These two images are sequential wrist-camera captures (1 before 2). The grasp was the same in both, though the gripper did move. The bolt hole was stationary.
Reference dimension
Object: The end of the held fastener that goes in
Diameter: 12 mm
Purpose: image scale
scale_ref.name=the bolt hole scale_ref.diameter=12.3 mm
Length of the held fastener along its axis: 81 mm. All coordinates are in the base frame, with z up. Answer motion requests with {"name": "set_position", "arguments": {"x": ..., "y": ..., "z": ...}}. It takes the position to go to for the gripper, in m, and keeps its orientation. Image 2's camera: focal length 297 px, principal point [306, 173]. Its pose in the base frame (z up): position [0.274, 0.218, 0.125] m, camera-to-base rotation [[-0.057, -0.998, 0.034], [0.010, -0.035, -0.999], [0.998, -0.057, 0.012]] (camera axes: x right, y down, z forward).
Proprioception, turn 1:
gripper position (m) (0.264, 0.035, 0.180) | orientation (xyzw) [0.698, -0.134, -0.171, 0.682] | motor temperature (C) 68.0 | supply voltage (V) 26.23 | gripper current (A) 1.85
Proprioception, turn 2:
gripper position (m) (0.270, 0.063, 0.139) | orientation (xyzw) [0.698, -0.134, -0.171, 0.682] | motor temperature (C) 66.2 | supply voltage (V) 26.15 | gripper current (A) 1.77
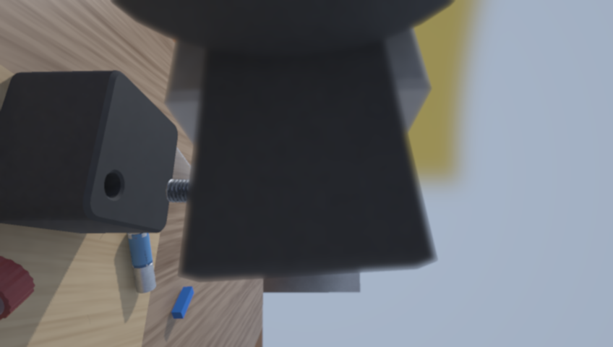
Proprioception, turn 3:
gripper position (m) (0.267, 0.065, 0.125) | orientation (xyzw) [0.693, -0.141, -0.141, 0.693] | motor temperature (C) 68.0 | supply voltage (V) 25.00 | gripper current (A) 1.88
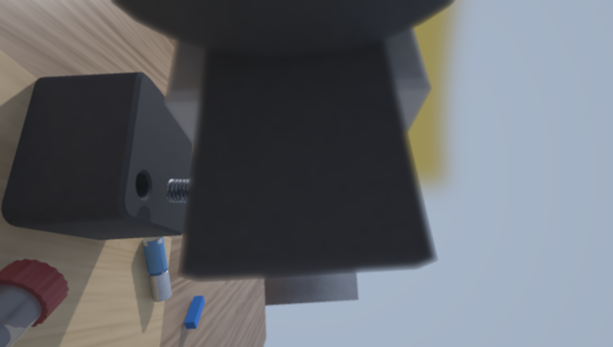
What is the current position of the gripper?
(0.267, 0.065, 0.125)
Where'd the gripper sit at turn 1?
(0.264, 0.035, 0.180)
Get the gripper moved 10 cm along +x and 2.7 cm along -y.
{"name": "set_position", "arguments": {"x": 0.367, "y": 0.038, "z": 0.125}}
